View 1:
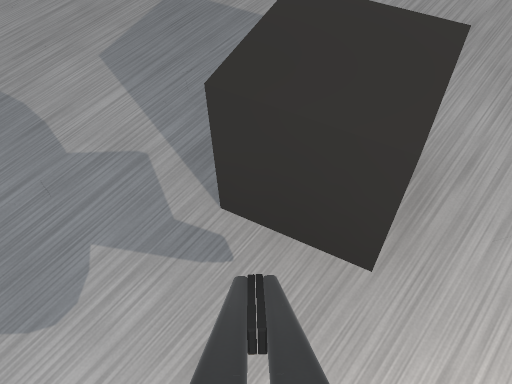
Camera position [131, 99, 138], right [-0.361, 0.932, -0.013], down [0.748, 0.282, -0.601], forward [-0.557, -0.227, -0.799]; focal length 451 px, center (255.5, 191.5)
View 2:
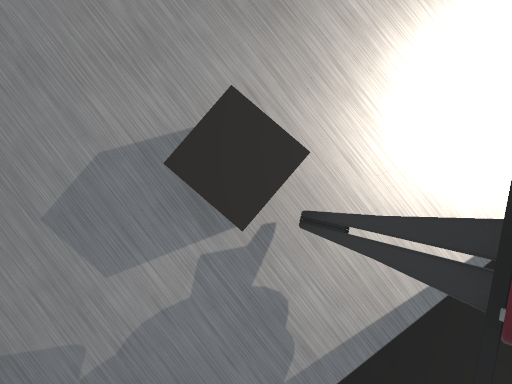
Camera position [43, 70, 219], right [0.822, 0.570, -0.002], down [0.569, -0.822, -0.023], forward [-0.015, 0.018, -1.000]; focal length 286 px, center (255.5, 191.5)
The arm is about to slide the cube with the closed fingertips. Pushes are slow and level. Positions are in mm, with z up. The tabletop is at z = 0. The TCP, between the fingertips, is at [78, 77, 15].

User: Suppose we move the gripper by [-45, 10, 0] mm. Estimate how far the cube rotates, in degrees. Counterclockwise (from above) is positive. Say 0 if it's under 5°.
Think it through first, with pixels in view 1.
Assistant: The push goes from [255, 283] to [329, 181].
In view 1, it goes mostly up.
The center of mass is at [332, 126]. Projected to the push's height, it's at [327, 153].
The push's line passes right of the center of mass.
Pushing up, right of the center of mass, turns it counterclockwise.
Answer: 13
